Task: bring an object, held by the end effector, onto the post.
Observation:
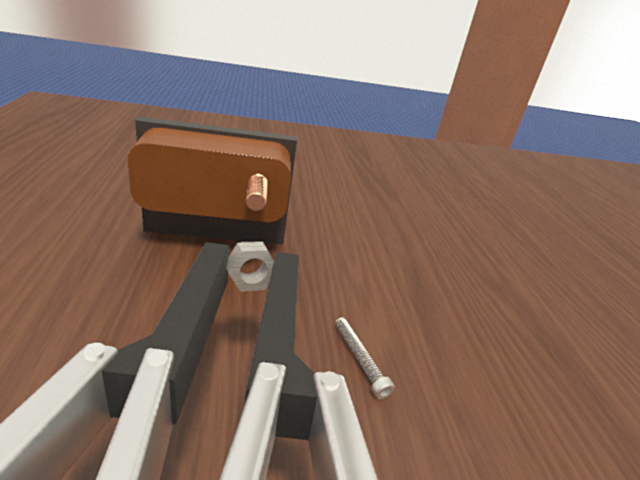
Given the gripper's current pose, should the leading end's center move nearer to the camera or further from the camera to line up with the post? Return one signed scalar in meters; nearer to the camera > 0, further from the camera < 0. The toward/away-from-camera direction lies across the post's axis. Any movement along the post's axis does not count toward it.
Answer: 0.0000
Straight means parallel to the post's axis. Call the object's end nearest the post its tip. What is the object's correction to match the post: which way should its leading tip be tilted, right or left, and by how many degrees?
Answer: Right, 14 degrees
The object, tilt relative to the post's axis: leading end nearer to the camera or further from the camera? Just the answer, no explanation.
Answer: further
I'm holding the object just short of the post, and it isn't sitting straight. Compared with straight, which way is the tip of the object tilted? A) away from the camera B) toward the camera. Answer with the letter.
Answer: A
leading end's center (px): [249, 261]
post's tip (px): [255, 202]
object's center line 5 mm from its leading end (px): [251, 267]
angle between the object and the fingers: 23 deg
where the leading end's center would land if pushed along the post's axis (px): [256, 202]
